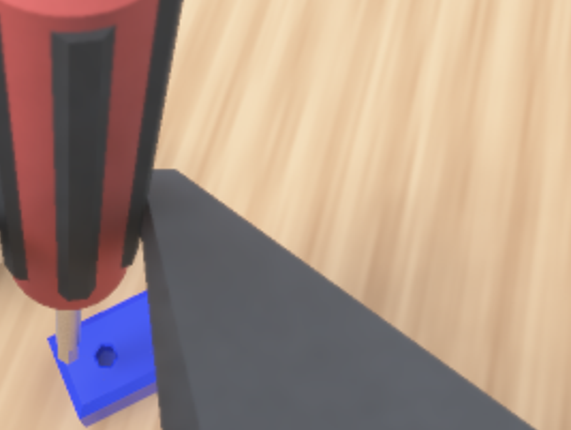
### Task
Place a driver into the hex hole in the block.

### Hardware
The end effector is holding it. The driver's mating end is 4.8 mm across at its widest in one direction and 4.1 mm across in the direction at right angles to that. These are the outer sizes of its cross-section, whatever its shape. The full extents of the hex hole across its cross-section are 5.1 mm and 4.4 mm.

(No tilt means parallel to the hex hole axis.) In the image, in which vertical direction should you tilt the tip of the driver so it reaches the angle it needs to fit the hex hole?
Up
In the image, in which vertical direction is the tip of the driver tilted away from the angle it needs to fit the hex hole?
Down
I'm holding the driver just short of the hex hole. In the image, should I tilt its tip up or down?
Up
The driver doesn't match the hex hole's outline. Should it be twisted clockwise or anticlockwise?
anticlockwise
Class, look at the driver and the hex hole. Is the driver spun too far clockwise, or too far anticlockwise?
clockwise
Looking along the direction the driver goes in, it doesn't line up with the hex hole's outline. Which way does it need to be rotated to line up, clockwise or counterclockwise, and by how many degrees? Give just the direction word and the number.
counterclockwise 23
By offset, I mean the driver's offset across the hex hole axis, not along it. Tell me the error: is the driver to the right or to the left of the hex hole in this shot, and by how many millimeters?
To the left, 6.0 millimeters
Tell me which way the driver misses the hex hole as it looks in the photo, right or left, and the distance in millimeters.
Left, 6.0 millimeters
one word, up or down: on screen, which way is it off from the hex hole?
down
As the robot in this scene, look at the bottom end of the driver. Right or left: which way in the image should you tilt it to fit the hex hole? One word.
right
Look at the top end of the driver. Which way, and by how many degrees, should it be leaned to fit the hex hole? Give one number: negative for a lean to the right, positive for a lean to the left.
+8°
